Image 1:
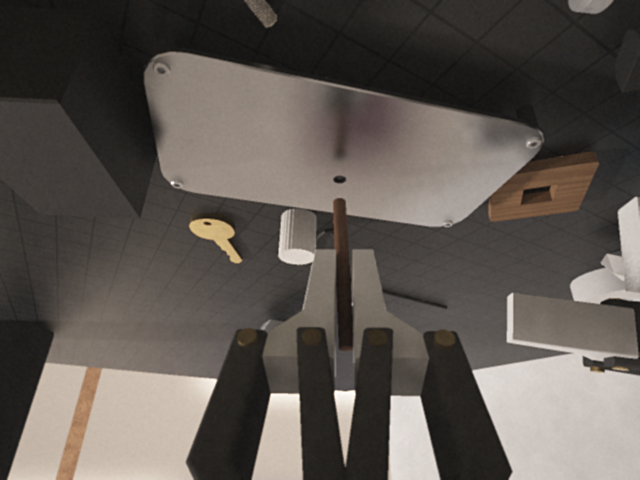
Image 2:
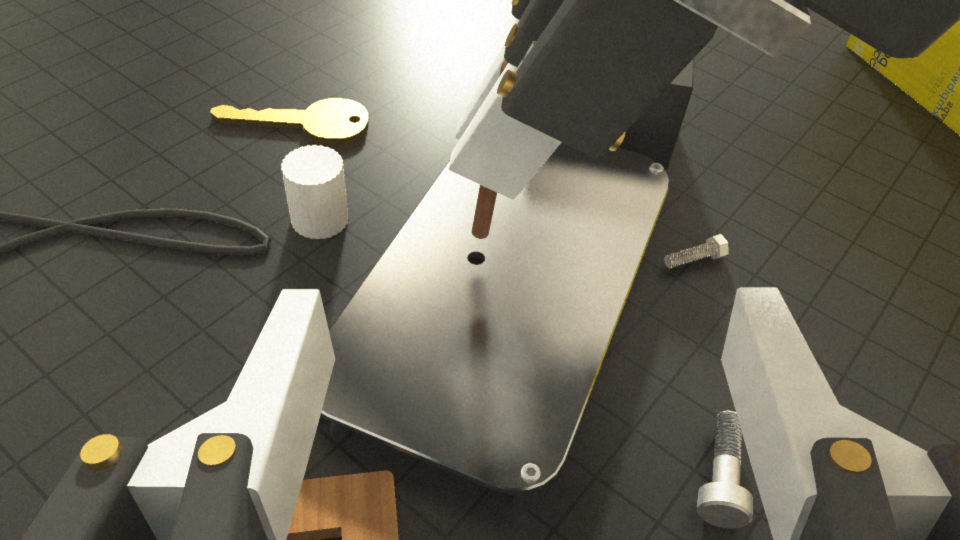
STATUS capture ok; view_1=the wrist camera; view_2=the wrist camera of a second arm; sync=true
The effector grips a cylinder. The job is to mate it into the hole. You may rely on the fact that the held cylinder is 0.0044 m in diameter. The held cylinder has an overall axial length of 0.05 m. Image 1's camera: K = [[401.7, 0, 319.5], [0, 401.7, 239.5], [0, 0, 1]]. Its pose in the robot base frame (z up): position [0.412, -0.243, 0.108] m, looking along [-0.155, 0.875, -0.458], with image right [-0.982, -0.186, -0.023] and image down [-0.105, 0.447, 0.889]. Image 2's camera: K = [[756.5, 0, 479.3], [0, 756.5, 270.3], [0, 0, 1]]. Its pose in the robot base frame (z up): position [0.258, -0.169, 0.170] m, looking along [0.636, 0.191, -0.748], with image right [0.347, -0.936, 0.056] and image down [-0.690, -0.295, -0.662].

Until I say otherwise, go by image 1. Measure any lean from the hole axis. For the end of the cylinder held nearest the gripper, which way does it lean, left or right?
right

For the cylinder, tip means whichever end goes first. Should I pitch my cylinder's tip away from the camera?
No.

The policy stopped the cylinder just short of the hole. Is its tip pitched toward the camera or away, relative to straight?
Its tip is pitched away from the camera.

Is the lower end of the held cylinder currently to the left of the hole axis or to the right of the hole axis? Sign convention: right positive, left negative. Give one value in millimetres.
-0.1

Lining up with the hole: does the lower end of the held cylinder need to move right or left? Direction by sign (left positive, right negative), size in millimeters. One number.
-0.1

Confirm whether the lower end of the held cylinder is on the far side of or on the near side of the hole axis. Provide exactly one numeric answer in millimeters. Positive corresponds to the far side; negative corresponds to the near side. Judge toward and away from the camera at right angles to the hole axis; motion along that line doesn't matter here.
-0.5

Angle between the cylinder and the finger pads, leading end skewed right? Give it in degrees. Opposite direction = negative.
-2.4
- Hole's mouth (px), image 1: x=339, y=179
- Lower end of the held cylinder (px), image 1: x=339, y=201
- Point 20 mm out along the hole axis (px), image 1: x=339, y=229
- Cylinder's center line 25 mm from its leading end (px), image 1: x=342, y=266
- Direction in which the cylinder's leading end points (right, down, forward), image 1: [-0.01, -0.85, 0.53]
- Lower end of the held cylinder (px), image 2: x=480, y=232
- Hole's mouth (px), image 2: x=476, y=258
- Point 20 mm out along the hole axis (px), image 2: x=480, y=202
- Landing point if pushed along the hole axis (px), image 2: x=478, y=257
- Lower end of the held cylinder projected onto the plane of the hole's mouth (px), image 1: x=339, y=178
